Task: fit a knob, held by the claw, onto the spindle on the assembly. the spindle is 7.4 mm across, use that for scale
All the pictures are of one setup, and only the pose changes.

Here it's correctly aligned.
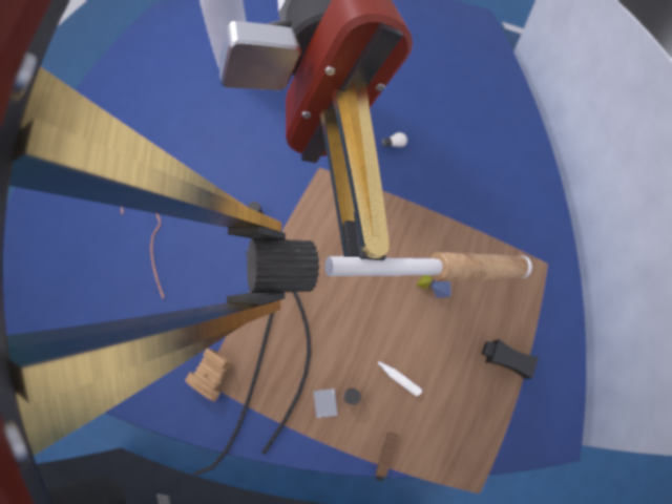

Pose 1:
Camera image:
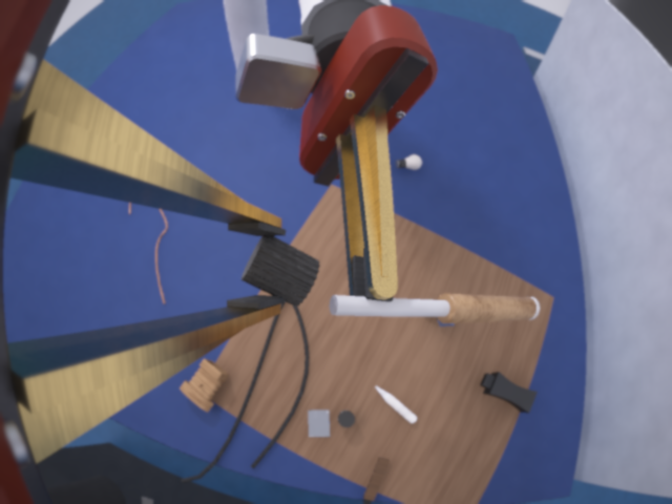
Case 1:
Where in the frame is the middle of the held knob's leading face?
(306, 283)

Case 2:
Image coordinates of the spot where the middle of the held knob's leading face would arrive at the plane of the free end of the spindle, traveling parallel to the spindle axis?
(330, 285)

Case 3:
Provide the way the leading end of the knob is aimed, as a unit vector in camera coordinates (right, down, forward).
[0.84, 0.45, 0.31]

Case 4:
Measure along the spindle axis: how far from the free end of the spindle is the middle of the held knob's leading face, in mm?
10 mm

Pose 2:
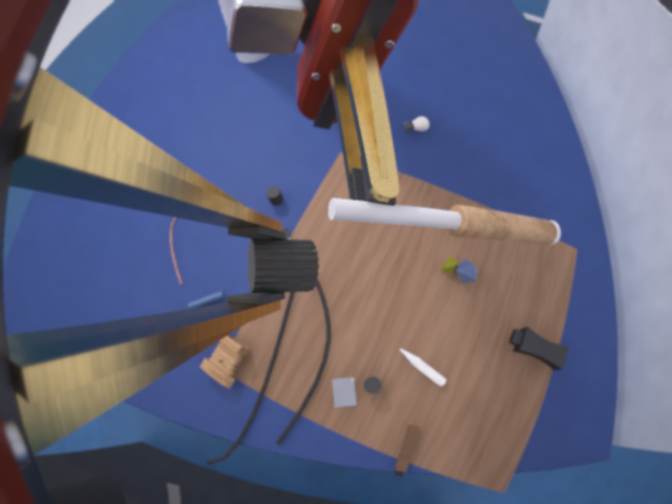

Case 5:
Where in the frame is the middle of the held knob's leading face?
(310, 265)

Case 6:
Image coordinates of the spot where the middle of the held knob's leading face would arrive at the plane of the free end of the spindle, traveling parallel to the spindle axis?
(321, 265)

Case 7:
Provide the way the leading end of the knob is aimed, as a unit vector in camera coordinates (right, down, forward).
[0.92, 0.01, 0.40]

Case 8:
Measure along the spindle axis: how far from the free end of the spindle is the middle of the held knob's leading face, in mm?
4 mm
